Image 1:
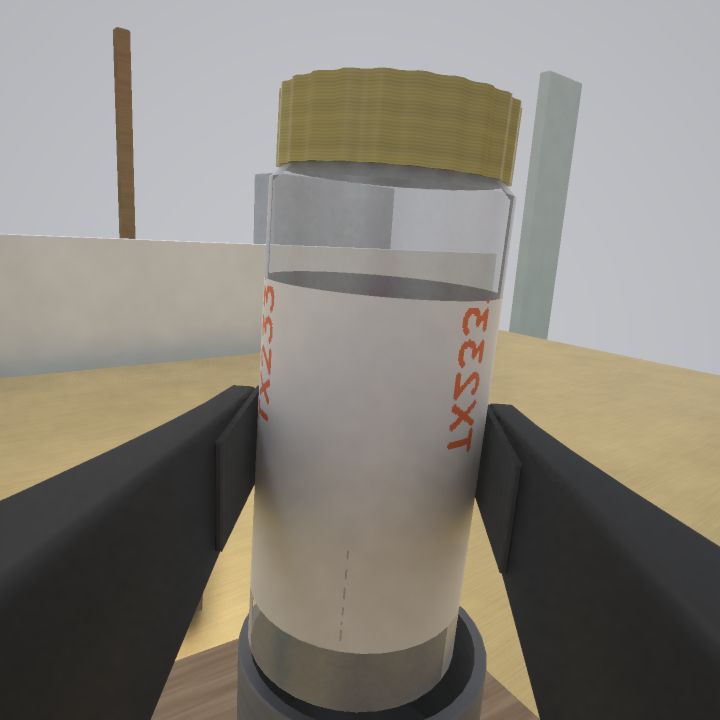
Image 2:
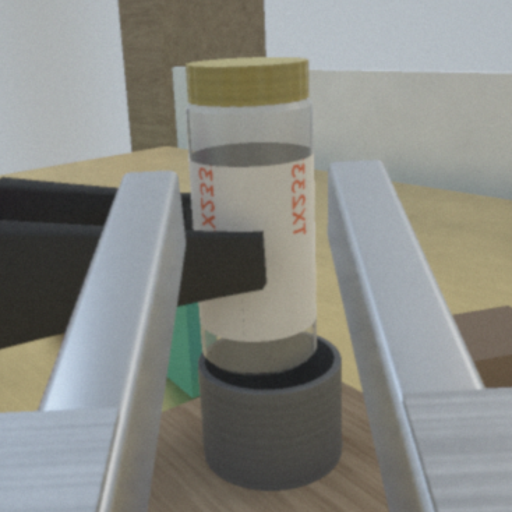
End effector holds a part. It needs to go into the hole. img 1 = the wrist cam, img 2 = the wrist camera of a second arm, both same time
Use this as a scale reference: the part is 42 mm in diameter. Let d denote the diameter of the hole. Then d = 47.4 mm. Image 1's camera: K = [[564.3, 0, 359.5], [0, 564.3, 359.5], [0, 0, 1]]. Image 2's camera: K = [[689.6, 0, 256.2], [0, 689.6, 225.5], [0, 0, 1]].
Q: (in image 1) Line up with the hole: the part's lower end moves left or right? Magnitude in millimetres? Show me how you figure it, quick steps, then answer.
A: Lower end at (350, 636), hole at (362, 634)
Gap along the axis ≈ 2.1 mm
Pushed straight in, it lands at (349, 644)
Its miss has a component of 12.2 px left
Scale that way ≈ 4.73 px/mm
Offset = 12.2 / 4.73 = 2.6 mm
Answer: 2.6 mm right
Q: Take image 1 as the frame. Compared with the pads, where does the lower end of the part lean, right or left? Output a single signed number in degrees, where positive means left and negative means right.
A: 1
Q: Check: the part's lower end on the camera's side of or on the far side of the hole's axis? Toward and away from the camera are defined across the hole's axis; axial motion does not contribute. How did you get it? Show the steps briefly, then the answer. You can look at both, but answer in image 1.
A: Image 1: lower end at (350, 636), hole at (362, 634)
Image 2: lower end at (259, 349), hole at (269, 357)
Let g be the gap along the axis, d the offset away from image 1's camera, and s the offset to the right in image 1
s ≈ -2.6 mm
In image 1 it looks -0.5 mm out along the axis: 0.78 g + 0.62 d + 0.01 s = -0.5
In image 2 it looks -3.5 mm across the axis (right is positive): 1.0 d + 0.02 s = -3.5
Solving: g = 2.1 mm, d = -3.4 mm
Answer: camera's side
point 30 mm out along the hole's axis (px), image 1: (372, 506)
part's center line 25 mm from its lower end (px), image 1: (360, 527)
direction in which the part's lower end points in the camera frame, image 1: [-0.08, 0.97, 0.22]
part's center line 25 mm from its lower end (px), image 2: (256, 286)
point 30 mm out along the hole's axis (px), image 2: (266, 280)
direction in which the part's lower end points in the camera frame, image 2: [0.04, 0.95, 0.30]
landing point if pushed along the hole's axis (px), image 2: (259, 354)
